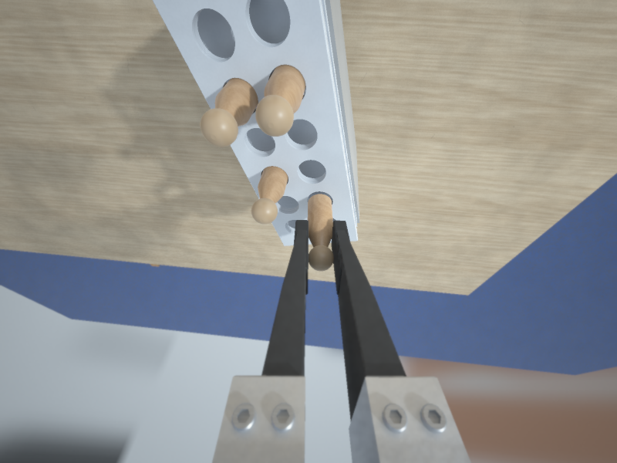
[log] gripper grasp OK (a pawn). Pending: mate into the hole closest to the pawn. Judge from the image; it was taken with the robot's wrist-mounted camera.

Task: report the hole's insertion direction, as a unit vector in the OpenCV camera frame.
[0.10, -0.76, 0.64]
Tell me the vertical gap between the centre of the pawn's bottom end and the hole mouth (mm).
1
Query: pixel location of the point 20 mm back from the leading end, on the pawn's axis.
[320, 226]
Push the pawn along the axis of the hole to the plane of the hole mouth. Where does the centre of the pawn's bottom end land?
[319, 201]
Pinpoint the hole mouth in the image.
[320, 201]
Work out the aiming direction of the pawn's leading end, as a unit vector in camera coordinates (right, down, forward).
[0.01, -0.76, 0.64]
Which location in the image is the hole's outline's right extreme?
[332, 202]
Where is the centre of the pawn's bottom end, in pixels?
[319, 202]
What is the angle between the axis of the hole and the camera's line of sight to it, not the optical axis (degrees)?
43
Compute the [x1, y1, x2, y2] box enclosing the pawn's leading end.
[308, 194, 330, 210]
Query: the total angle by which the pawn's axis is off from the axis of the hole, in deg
5
